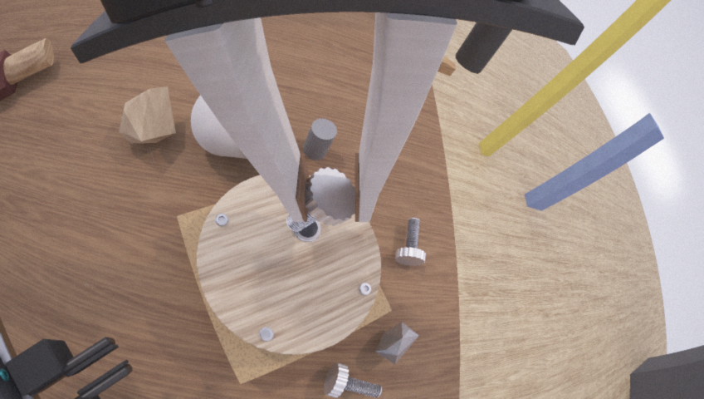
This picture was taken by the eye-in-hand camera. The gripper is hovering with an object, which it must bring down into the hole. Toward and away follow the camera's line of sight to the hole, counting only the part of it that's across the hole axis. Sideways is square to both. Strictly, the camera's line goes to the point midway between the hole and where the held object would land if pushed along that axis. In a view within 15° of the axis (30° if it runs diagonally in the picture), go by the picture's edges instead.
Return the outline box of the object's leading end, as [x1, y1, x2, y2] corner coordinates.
[286, 213, 303, 231]

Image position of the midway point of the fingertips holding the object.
(331, 200)

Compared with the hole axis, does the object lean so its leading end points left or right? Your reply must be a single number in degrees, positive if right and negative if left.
-14

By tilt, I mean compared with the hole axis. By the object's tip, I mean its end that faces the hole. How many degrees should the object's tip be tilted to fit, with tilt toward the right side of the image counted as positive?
14°

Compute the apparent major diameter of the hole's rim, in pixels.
22 px

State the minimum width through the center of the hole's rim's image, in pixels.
20 px

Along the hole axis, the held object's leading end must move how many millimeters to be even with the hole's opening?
3.9 mm

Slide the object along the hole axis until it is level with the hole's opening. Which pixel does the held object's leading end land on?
(293, 225)

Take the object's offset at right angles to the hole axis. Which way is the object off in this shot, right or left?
It's off to the left.

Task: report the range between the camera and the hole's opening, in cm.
15.4 cm

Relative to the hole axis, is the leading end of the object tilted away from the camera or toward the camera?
Toward

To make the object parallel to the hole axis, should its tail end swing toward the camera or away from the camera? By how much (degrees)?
Toward, 11°

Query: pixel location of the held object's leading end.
(294, 222)

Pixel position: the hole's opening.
(307, 227)

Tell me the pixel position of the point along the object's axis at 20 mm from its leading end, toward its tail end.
(315, 207)

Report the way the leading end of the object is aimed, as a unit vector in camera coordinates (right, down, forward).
[-0.61, 0.39, 0.69]
